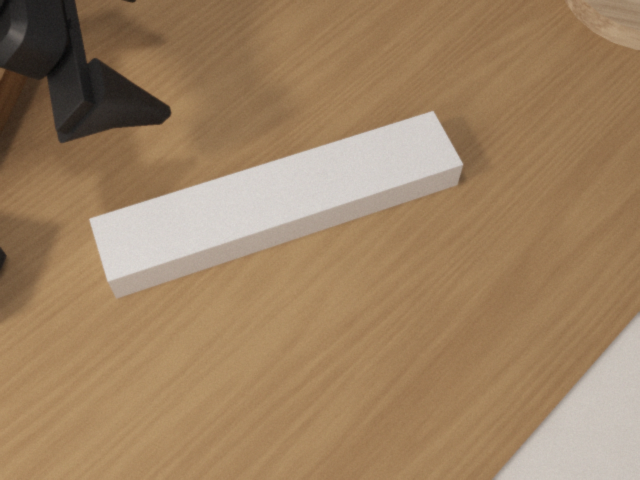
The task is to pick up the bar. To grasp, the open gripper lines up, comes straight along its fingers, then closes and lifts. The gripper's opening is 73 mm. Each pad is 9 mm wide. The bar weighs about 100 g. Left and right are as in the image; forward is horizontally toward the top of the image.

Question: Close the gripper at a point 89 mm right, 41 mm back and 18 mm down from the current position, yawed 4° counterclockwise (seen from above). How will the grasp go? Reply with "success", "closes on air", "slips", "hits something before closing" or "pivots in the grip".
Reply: closes on air
